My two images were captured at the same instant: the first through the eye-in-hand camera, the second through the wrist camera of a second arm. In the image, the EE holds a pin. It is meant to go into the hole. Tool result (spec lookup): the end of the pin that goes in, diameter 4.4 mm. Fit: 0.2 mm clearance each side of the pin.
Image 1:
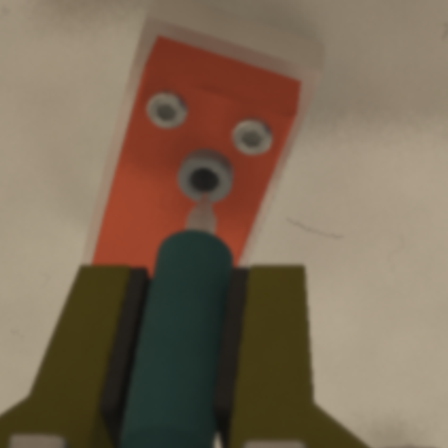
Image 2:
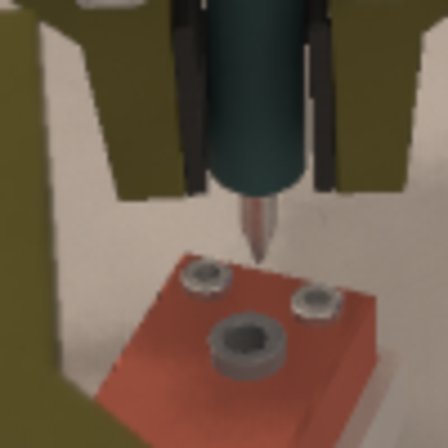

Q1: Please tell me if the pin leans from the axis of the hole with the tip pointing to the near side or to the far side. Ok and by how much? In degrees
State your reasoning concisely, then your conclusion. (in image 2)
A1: If it were straight, the pin would be seen about 49° from end-on
It's seen about 47° from end-on
Its back end leans 49 - 47 = 2° to the near side, so its tip points to the far side
So: 2 deg to the far side
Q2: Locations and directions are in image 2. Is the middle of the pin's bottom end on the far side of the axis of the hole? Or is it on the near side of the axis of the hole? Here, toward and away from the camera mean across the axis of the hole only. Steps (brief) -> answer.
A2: Image 2: tip at (259, 263), hole at (247, 335)
Image 1: tip at (205, 194), hole at (204, 181)
Let g be the gap along the axis, d the offset away from image 2's camera, and s the offset to the right in image 2
s ≈ 1.9 mm
In image 2 it looks 8.2 mm out along the axis: 0.74 g + 0.68 d = 8.2
In image 1 it looks 1.8 mm out along the axis: 0.57 g - 0.77 d - 0.28 s = 1.8
Solving: g = 8.3 mm, d = 3.1 mm
So: far side
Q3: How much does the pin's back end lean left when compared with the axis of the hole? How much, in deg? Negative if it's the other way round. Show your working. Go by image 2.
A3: Tip at (259, 263)
30 mm back along its center line: (256, 60)
If it were straight, that would be at (246, 53)
The difference has a component of 8.8 px right
At about 9.28 px/mm, that's 8.8 / 9.28 = 0.9 mm
Its back end leans asin(0.9 / 30) = 2° that way, so its tip points left
So: -2
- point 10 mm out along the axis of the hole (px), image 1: (194, 218)
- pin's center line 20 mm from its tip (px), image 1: (191, 282)
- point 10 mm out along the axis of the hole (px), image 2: (243, 270)
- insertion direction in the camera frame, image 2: [0.05, 0.81, 0.59]
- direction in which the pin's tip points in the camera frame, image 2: [0.02, 0.78, 0.62]
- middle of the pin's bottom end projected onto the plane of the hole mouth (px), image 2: (262, 316)
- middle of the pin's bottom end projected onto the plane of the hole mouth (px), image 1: (212, 165)
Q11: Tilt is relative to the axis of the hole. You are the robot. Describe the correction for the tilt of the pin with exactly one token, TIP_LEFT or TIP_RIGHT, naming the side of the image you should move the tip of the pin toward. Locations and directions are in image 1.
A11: TIP_RIGHT
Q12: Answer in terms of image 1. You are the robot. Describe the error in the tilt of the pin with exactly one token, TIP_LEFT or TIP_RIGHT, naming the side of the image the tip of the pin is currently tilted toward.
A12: TIP_LEFT
